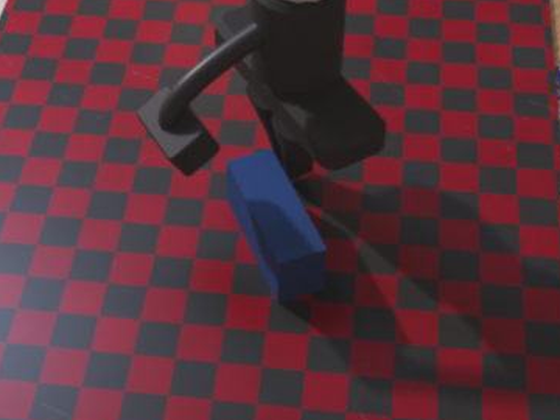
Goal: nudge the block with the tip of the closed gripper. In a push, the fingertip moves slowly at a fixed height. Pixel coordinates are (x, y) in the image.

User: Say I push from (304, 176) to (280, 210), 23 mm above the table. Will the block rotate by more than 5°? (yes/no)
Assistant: yes
